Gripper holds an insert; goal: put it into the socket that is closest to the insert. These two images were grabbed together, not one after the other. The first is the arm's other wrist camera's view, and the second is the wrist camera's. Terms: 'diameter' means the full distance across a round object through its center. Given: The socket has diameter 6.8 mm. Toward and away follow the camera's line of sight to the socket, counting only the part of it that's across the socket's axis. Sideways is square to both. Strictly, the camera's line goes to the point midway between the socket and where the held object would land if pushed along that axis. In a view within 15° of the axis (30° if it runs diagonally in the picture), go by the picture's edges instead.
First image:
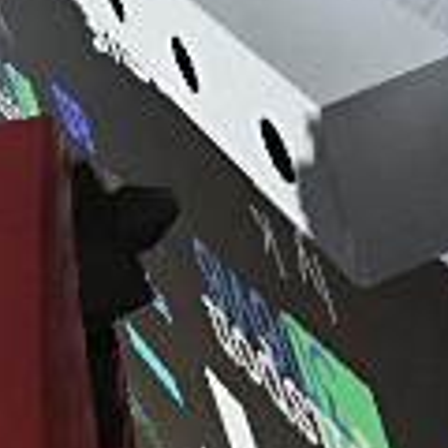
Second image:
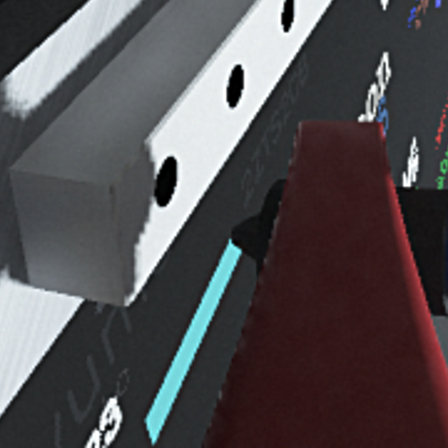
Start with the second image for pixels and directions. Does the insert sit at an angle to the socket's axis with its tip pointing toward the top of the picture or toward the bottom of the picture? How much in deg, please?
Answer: 5° down

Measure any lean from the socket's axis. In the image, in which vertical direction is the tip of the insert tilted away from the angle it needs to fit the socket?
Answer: Down

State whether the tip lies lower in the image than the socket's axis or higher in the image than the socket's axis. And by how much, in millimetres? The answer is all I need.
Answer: 4.9 mm lower

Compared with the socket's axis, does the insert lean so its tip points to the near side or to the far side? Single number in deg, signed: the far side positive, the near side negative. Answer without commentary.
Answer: +3

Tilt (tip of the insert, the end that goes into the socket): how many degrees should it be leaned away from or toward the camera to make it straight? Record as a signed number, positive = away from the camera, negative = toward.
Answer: -3°

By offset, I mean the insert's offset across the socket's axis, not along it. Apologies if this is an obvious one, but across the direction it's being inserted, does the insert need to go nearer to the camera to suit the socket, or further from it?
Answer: further

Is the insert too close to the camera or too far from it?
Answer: Too close
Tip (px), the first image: x=174, y=198
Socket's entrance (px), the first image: x=277, y=151
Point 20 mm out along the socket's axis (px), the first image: x=77, y=232
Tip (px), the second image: x=235, y=234
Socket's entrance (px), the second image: x=166, y=181
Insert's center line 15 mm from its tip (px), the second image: x=348, y=243
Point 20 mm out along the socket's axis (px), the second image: x=309, y=206
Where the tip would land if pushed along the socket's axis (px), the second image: x=152, y=219
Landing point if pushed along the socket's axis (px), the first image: x=293, y=150

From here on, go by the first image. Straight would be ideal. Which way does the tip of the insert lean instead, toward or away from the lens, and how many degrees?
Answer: Toward the lens, 4°

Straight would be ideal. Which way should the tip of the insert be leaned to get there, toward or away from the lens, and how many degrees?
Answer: Away from the lens, 4°
